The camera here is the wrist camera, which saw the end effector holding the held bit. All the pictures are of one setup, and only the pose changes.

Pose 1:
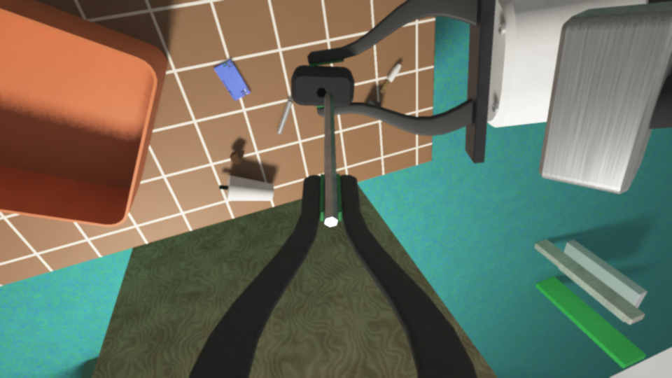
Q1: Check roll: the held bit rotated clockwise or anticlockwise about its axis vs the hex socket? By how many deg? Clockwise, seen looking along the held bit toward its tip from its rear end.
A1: anticlockwise, 22°
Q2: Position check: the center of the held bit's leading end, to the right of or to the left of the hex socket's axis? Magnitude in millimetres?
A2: right, 3.5 mm
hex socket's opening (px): (321, 92)

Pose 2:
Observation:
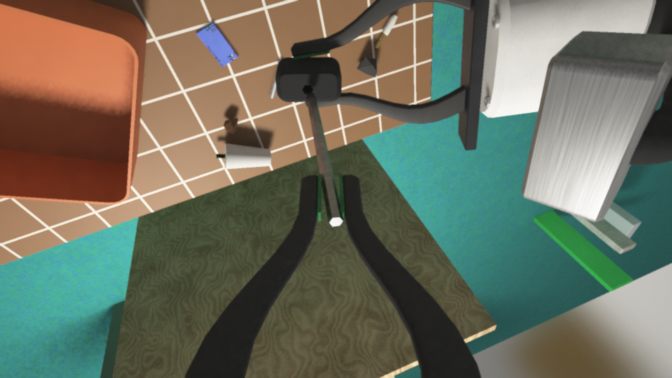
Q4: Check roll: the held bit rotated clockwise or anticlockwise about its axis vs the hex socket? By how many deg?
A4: anticlockwise, 1°
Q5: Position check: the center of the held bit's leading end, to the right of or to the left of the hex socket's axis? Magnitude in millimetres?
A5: right, 1.5 mm
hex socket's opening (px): (307, 89)
